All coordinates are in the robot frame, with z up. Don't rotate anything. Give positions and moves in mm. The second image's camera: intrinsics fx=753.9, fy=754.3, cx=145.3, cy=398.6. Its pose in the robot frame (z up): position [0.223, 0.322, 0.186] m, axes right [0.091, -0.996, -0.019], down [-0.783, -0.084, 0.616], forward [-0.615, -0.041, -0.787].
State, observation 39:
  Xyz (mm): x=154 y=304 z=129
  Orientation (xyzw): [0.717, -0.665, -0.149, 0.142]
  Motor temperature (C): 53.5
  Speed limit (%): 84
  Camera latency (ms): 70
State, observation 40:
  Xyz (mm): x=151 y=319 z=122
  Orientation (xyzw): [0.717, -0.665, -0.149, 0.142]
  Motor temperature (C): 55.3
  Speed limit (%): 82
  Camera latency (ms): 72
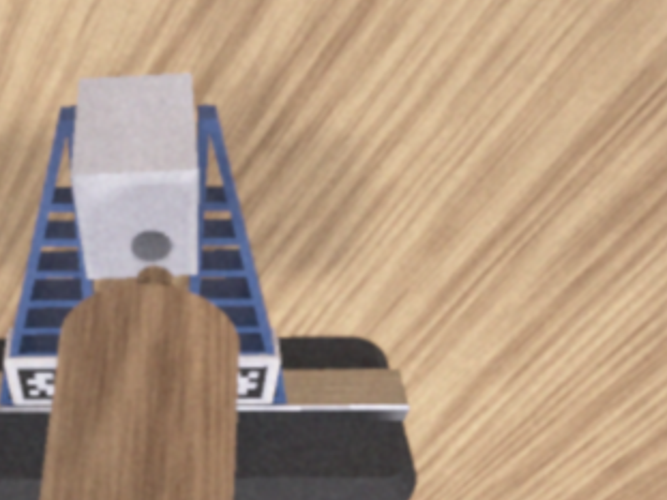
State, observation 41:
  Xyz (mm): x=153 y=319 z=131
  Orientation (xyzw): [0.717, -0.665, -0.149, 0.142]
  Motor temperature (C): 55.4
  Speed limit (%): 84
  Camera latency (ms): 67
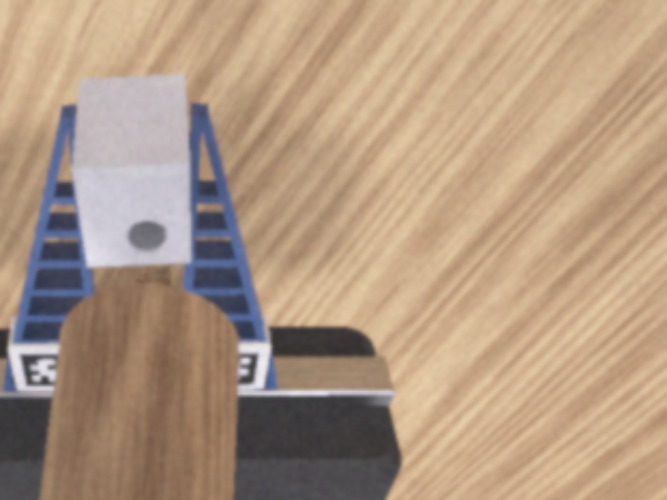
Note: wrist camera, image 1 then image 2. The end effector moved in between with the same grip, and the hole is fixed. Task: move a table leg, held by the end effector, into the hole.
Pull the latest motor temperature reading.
55.4 C

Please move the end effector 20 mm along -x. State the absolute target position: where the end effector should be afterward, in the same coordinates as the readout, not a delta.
x=133 y=319 z=131
